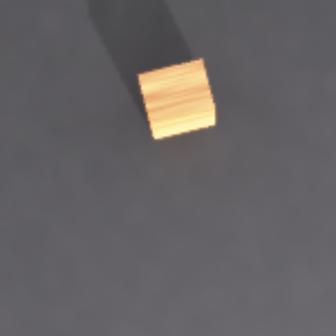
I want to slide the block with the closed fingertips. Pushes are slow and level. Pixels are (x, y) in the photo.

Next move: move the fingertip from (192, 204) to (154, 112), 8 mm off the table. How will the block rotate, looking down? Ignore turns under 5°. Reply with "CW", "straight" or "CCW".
CW
